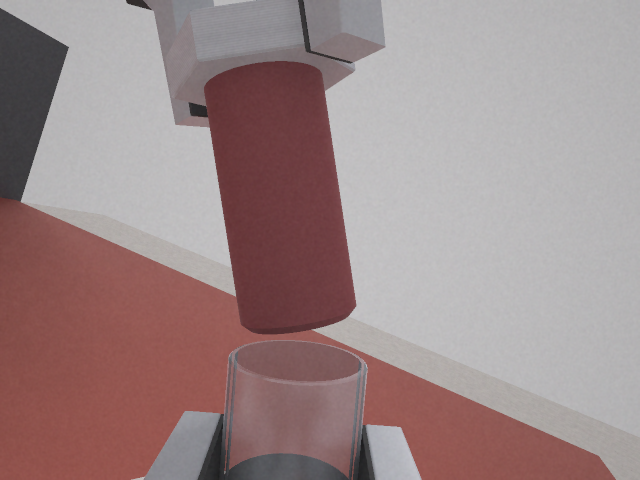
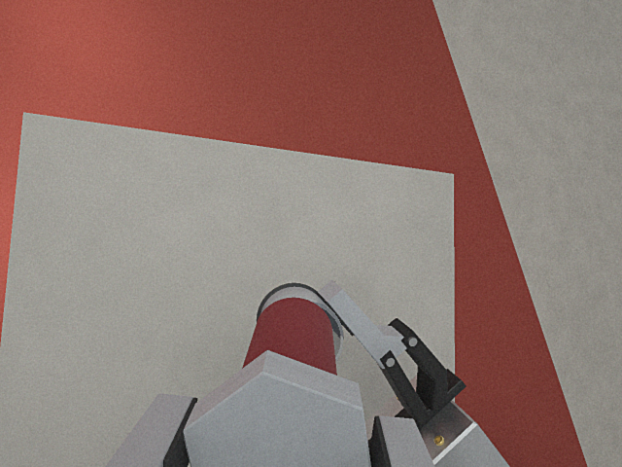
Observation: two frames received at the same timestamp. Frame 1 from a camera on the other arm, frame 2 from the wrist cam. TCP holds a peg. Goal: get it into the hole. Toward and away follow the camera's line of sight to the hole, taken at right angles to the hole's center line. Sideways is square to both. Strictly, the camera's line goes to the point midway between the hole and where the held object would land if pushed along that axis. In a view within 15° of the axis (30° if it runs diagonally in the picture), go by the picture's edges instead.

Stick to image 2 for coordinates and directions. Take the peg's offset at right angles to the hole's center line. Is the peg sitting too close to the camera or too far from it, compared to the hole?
Too close
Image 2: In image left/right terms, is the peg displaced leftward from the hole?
Yes
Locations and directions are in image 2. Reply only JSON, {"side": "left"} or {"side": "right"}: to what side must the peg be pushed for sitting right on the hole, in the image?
{"side": "right"}
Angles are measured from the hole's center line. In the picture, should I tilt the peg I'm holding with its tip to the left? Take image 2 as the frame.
Yes
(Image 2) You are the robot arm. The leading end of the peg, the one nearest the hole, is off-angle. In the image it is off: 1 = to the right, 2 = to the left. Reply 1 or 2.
1
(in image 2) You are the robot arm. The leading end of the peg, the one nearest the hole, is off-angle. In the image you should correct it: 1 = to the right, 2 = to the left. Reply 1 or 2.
2
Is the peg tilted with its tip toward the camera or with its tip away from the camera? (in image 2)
It's tilted 2° with its tip toward the camera.
